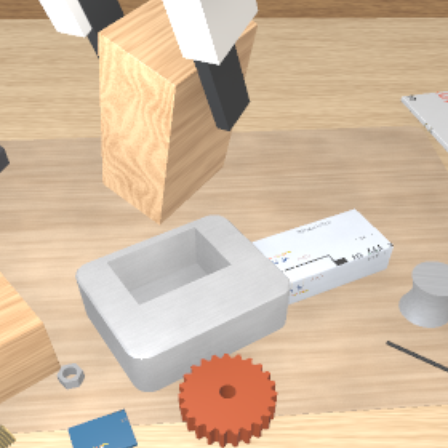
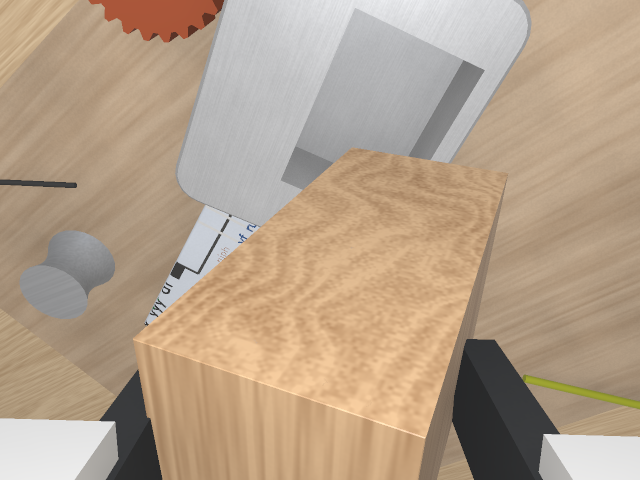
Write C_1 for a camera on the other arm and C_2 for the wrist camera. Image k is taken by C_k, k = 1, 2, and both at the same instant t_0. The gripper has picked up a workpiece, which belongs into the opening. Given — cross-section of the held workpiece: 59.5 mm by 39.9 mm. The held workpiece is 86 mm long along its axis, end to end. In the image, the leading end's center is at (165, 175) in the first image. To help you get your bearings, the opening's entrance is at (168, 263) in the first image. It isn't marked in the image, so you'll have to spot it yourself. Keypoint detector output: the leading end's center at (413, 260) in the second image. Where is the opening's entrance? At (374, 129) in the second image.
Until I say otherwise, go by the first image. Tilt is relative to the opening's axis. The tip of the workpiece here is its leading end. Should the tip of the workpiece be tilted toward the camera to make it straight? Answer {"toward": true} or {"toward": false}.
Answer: {"toward": true}
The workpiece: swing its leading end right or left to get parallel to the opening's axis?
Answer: right
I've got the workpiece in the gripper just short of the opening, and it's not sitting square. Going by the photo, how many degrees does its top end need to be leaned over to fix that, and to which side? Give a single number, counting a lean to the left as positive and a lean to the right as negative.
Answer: 9°
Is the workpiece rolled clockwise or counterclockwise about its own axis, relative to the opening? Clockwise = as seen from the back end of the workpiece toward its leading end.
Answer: counterclockwise
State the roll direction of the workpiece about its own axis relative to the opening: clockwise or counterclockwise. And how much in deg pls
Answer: 22° counterclockwise
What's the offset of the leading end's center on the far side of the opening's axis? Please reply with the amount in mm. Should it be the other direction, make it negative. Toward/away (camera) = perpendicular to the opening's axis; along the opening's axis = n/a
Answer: +23
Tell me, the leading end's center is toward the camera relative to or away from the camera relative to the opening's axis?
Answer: away
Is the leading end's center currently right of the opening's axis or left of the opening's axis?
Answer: right
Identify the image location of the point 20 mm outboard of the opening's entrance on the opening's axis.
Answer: (165, 237)
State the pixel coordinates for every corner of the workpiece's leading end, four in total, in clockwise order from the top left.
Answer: (102, 183), (170, 129), (223, 167), (159, 225)
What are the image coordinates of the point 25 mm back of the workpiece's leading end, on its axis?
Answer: (169, 140)
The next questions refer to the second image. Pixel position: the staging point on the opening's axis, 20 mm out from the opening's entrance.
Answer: (372, 155)
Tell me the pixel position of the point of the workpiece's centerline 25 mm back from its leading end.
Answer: (387, 308)
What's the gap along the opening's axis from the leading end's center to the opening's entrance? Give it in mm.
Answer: 45 mm
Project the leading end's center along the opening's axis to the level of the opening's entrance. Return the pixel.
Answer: (409, 184)
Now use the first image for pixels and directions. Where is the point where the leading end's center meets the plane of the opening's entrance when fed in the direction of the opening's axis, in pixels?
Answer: (171, 238)
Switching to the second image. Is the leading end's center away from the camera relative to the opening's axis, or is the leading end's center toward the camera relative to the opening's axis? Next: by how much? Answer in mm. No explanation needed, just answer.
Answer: 21 mm away
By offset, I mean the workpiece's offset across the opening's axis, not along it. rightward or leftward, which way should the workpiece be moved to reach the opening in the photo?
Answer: leftward
